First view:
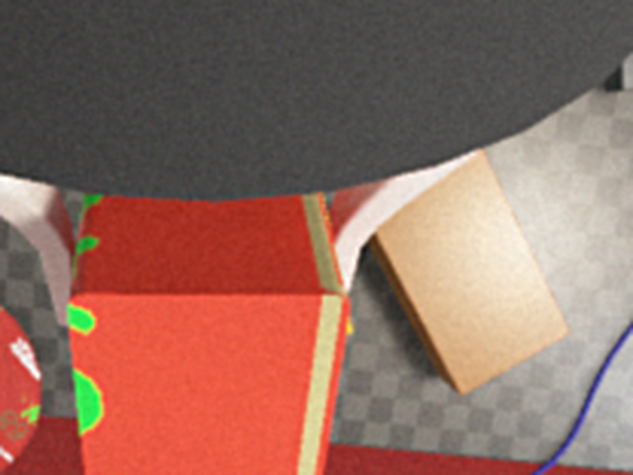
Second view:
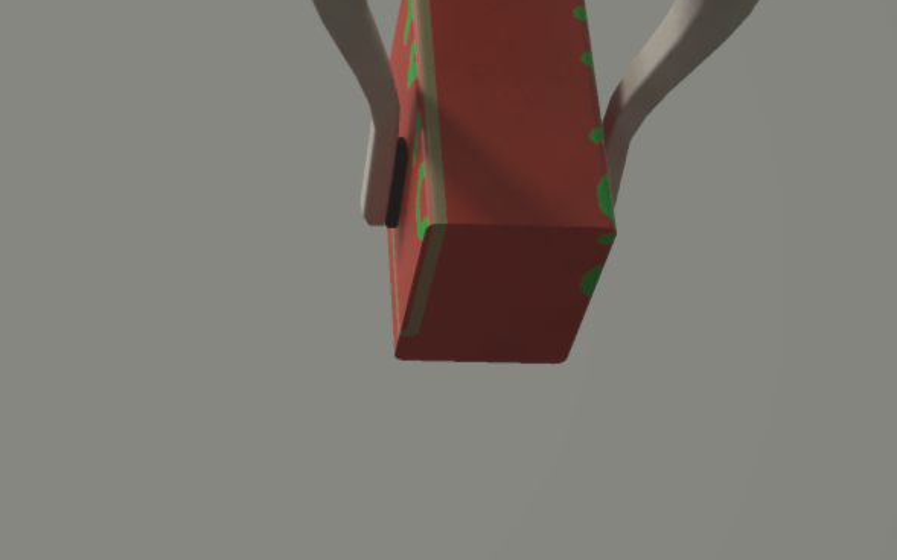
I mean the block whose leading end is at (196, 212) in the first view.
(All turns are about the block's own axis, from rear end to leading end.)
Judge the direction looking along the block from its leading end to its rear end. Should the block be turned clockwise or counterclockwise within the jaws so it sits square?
Clockwise
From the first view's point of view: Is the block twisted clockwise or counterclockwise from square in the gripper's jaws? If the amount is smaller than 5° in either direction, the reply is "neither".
neither
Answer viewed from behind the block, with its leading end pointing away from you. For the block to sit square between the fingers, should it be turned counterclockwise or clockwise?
Counterclockwise
